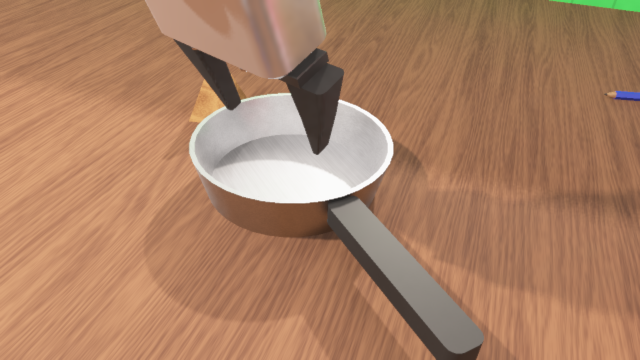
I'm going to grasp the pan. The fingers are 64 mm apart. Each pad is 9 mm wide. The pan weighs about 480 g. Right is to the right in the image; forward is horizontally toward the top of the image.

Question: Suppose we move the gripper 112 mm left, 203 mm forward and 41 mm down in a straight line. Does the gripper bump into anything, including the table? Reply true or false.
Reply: false
